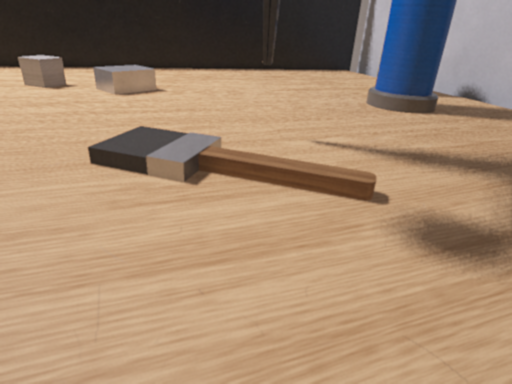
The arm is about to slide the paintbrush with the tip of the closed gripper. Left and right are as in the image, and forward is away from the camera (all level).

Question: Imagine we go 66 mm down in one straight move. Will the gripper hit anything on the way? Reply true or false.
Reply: true
